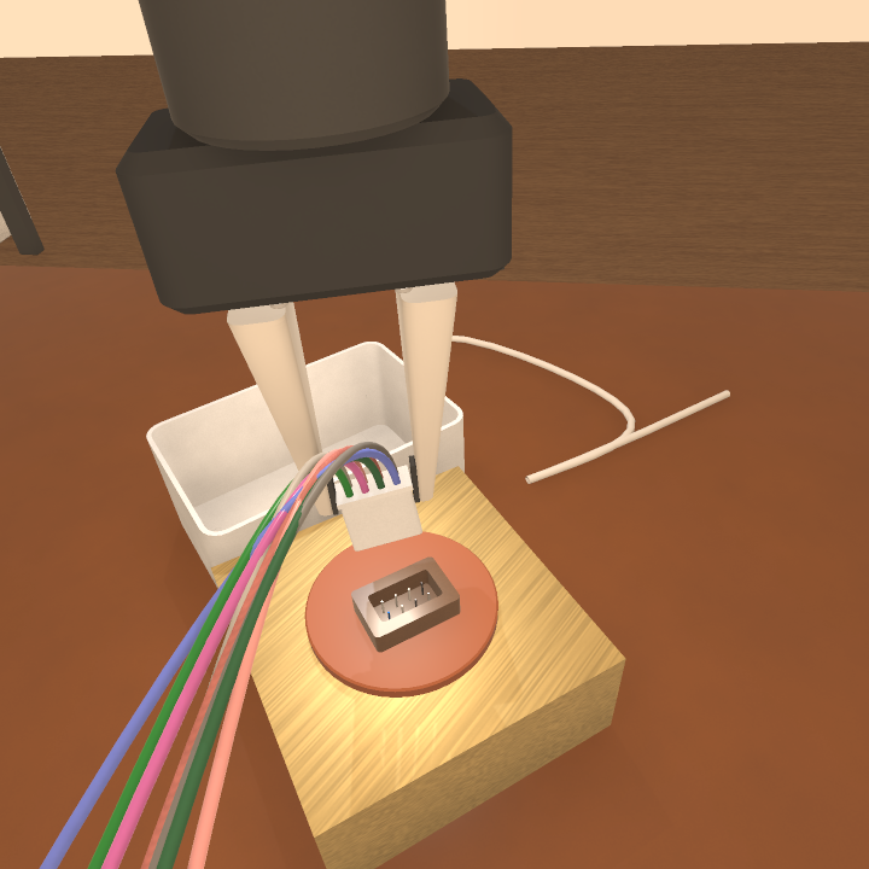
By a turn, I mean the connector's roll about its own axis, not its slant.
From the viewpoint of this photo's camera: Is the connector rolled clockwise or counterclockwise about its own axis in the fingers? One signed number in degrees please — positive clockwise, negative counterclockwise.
-2
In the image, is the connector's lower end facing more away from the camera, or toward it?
away
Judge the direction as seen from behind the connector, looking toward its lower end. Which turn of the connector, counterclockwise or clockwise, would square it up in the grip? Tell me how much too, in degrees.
clockwise, 2°
